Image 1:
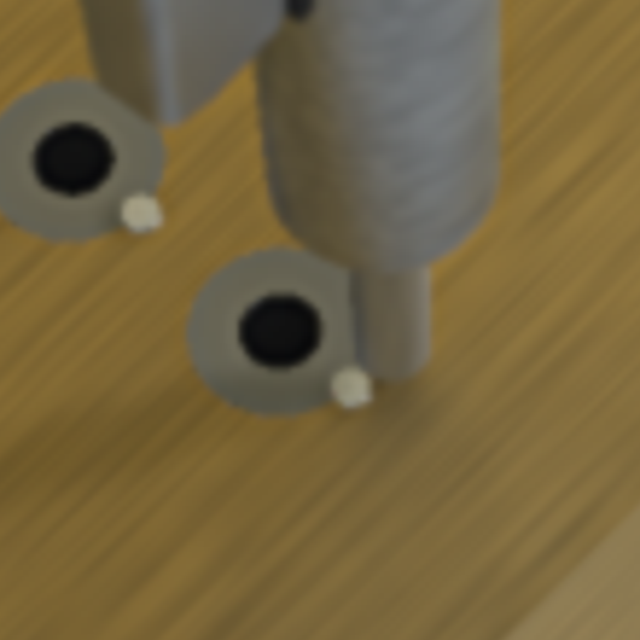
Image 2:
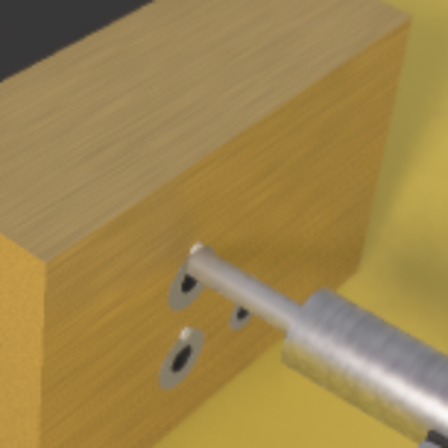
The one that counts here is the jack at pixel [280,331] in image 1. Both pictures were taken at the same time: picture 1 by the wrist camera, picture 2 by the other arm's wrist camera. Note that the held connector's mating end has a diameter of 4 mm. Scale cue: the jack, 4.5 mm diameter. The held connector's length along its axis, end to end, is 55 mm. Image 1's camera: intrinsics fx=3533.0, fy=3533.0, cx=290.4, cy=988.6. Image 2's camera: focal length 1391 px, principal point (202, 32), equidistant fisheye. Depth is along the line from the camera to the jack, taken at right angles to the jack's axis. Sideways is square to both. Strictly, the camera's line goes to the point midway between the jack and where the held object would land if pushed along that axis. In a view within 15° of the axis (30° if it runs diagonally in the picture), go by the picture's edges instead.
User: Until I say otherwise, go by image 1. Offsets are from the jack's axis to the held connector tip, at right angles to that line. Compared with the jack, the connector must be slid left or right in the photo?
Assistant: Left
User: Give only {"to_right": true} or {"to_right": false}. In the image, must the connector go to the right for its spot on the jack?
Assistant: {"to_right": false}
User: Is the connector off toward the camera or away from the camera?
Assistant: toward the camera
